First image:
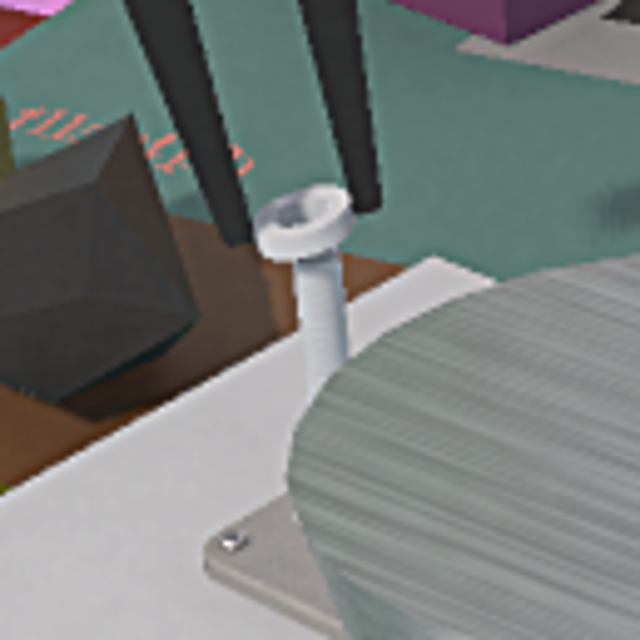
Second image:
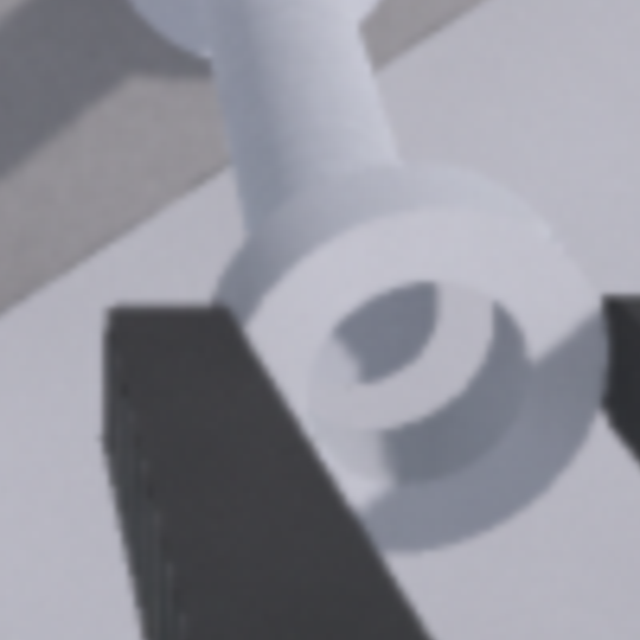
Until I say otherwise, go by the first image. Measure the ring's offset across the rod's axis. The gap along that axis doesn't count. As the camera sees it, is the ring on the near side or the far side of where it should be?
the near side

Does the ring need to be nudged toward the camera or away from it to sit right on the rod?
Away from it

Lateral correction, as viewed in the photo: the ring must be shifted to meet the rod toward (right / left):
Right

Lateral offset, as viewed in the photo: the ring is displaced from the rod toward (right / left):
Left

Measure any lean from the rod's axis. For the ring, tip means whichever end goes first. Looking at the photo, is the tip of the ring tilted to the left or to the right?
To the right.
